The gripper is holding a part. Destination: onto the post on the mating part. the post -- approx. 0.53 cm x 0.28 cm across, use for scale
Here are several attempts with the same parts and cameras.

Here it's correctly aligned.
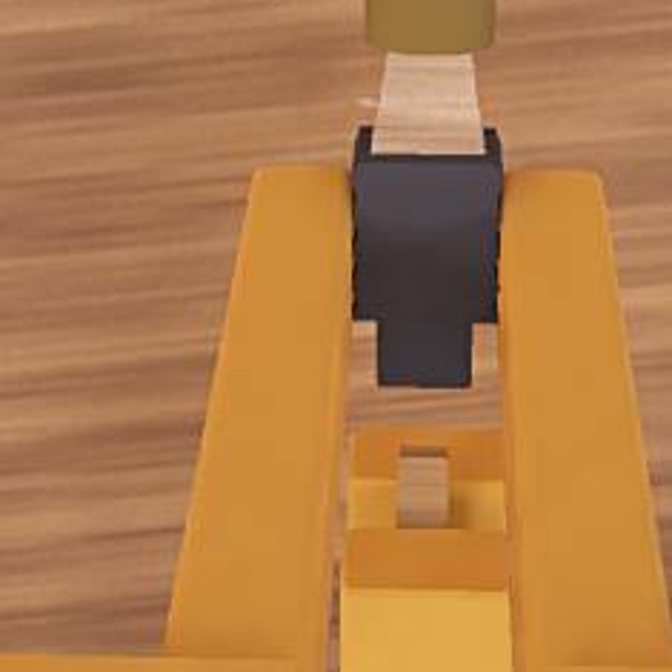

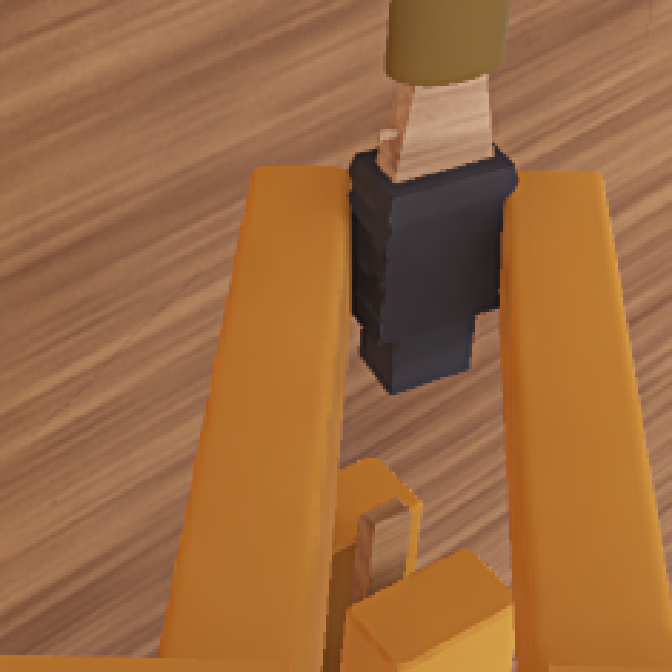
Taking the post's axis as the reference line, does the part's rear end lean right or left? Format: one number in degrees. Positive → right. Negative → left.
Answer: -1

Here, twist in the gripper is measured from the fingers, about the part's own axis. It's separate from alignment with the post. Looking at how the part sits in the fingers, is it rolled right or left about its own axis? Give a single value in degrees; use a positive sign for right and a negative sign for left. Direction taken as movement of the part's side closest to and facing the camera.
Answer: +30

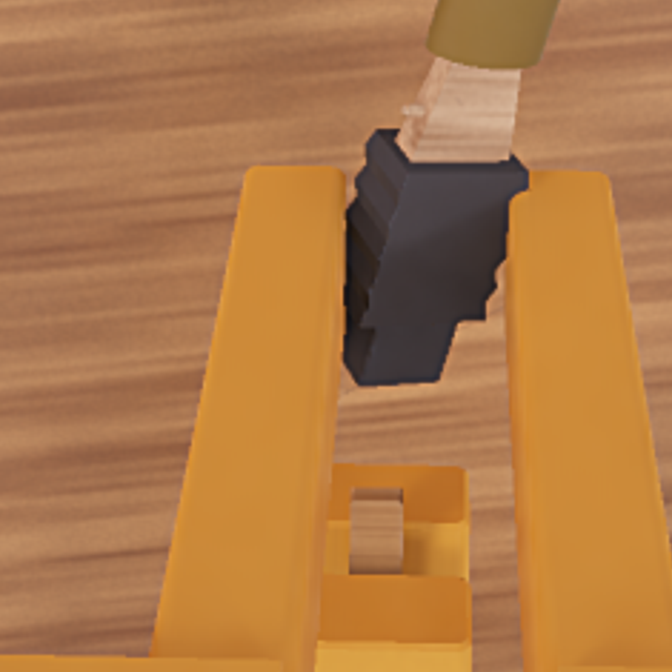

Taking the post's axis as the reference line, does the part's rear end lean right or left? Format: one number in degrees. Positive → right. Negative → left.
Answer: +14

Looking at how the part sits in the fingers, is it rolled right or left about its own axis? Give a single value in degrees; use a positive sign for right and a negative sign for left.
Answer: +26

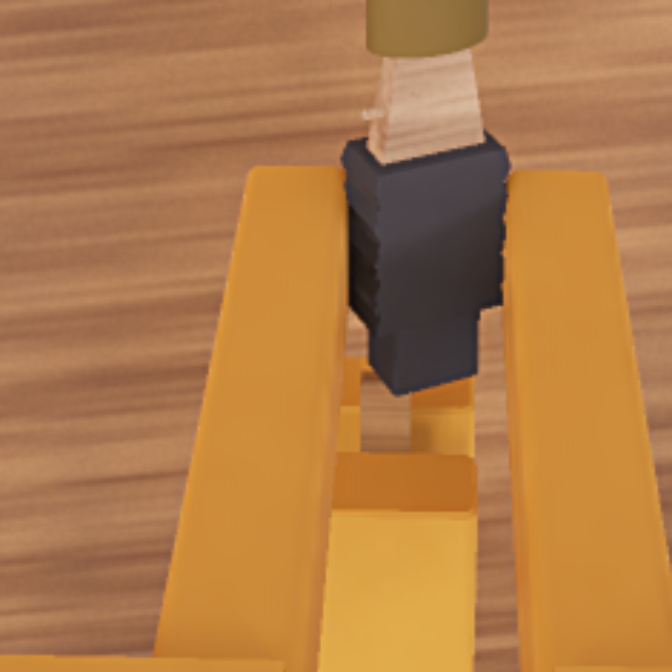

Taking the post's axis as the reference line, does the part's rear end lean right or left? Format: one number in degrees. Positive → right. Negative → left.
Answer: 0

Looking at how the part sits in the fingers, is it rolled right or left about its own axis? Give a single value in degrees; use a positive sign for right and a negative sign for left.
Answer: +27

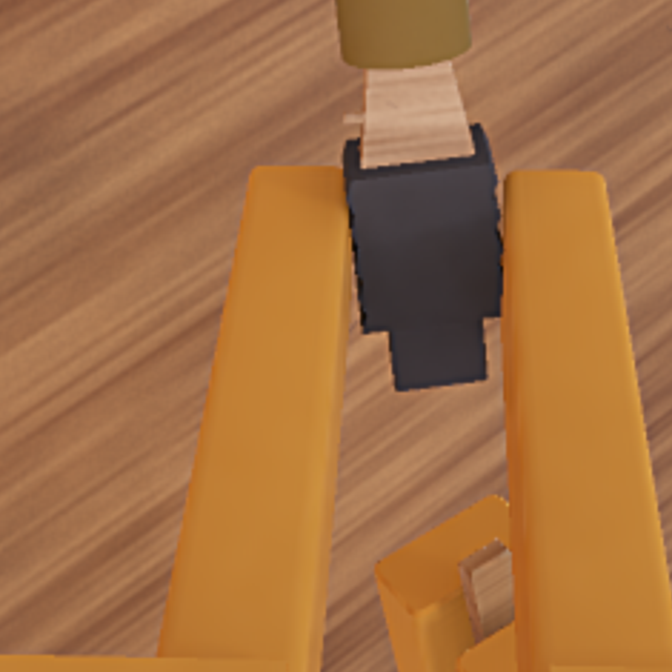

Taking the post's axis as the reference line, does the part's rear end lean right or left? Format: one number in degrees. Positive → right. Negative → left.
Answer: +5

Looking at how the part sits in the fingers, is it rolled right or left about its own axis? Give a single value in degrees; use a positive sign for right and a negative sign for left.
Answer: +6
